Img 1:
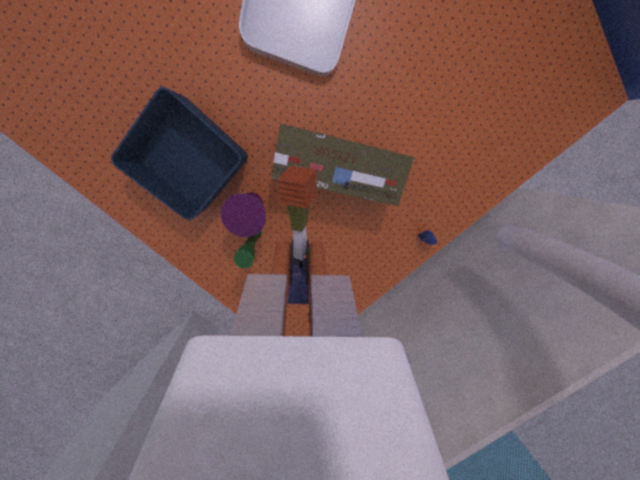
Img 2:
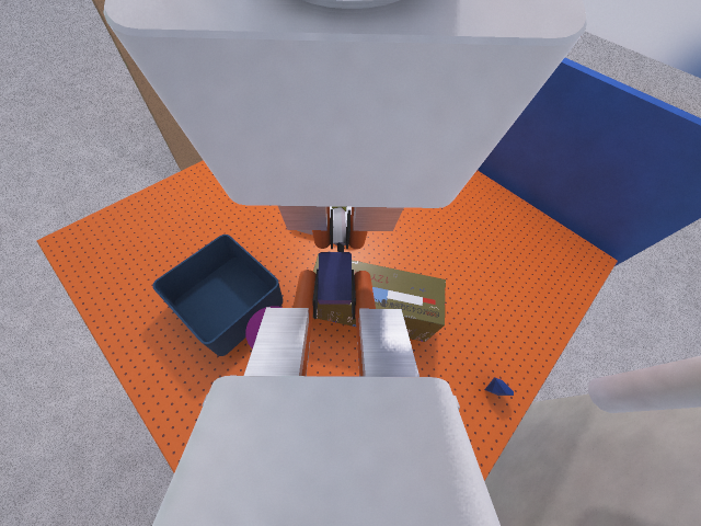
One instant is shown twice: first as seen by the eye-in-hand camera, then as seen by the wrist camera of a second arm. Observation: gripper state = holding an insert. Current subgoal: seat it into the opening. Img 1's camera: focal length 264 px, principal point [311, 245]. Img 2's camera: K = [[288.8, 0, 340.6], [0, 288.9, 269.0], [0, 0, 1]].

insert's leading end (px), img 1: [300, 259]
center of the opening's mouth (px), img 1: [300, 264]
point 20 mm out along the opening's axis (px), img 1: [301, 243]
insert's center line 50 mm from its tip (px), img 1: [298, 202]
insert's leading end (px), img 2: [340, 252]
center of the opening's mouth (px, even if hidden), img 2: [340, 256]
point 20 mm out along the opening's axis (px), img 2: [340, 229]
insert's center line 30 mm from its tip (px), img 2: [339, 211]
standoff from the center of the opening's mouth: 3 mm
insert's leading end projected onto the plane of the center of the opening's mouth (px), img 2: [340, 256]
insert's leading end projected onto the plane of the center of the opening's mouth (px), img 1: [300, 263]
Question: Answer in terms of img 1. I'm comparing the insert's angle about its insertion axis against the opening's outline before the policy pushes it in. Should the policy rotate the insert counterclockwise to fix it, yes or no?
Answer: Yes.
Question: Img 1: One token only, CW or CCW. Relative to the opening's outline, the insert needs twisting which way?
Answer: CCW
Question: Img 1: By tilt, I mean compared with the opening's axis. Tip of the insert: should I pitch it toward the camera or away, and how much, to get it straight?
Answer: Toward, 5°
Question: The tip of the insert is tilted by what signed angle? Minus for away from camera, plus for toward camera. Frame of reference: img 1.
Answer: -5°
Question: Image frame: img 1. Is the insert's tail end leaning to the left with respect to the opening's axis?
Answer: yes
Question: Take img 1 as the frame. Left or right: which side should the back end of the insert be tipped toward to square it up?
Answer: Right
